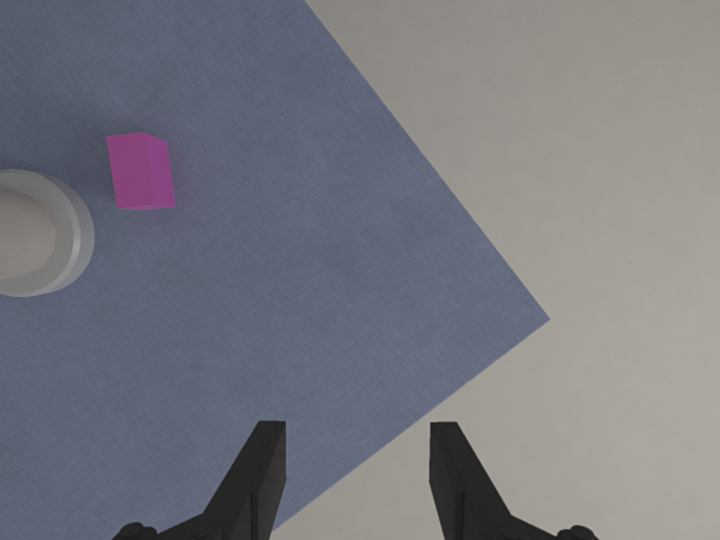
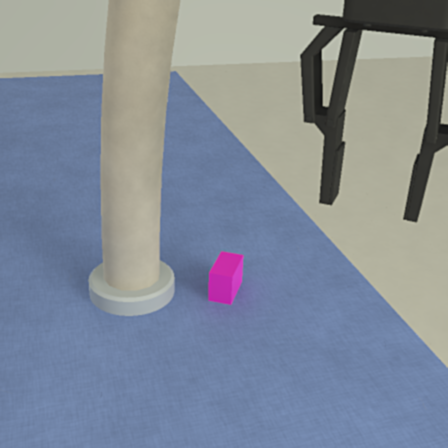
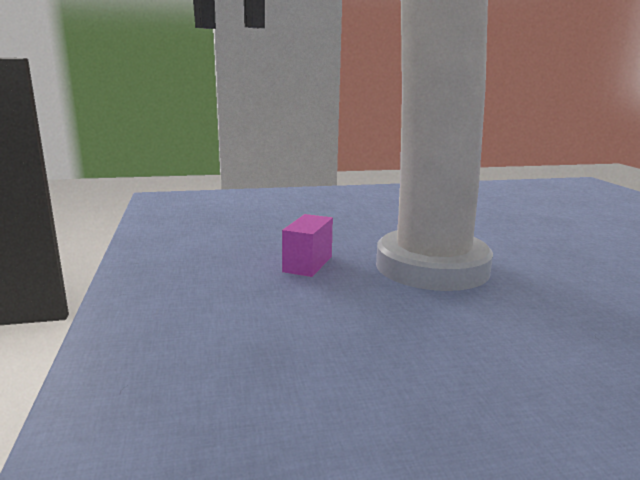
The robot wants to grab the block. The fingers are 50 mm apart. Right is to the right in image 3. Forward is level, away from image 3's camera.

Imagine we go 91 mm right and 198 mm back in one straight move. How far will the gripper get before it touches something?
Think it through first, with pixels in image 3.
Path of the gripper's tip: [229, 28] to [320, 12]
Height above the table: 185 mm to 185 mm
Nothing is in the way.
Answer: All the way
